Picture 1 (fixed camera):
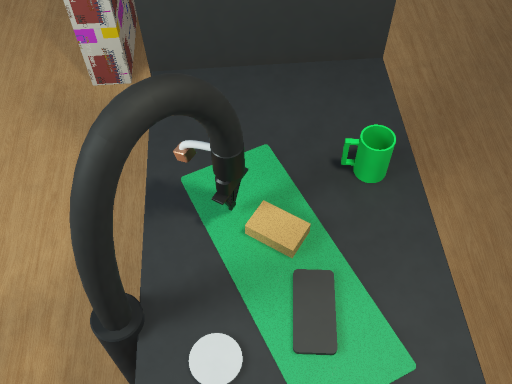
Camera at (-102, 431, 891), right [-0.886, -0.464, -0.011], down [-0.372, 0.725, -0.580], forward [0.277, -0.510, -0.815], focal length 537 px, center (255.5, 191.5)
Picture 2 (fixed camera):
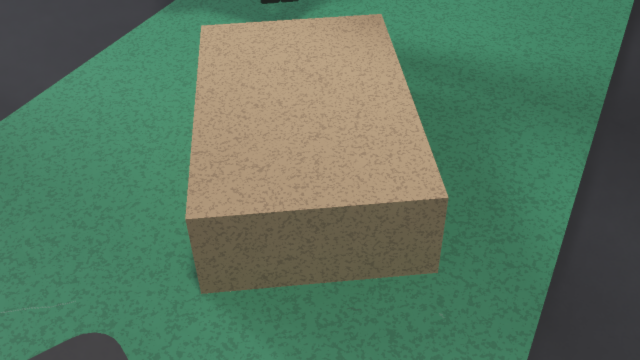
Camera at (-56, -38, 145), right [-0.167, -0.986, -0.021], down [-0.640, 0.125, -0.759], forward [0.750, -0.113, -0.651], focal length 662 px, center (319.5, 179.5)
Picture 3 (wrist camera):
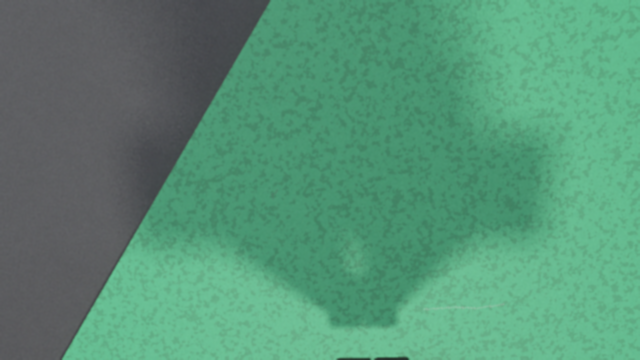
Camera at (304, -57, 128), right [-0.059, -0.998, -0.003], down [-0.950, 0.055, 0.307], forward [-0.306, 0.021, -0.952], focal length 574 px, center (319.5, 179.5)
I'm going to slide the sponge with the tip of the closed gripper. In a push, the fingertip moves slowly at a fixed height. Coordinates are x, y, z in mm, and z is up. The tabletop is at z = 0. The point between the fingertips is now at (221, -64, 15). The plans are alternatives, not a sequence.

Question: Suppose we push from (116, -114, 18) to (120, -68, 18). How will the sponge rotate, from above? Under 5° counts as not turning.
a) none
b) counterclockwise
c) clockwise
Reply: a

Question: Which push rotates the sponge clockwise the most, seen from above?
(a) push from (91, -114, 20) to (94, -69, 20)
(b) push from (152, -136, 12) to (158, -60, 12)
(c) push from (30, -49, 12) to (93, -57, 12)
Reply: (a)

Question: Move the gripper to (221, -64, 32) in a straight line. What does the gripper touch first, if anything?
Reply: Nothing

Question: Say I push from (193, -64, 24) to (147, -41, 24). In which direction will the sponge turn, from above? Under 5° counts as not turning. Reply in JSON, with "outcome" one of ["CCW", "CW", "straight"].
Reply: {"outcome": "CCW"}

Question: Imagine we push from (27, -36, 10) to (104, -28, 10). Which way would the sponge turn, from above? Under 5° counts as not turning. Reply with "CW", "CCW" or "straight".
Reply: CW

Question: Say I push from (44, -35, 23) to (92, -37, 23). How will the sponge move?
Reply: It slides, and turns clockwise by about 5° (seen from above).

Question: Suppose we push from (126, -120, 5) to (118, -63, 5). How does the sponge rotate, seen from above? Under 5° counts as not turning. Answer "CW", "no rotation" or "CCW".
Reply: no rotation

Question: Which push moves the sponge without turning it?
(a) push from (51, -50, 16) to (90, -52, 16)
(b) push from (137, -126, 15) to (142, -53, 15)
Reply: (a)

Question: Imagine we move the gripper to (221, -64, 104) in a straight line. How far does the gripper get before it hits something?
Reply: All the way

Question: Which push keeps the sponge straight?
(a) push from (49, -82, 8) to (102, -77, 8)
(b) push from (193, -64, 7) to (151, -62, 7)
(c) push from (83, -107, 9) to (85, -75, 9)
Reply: (b)
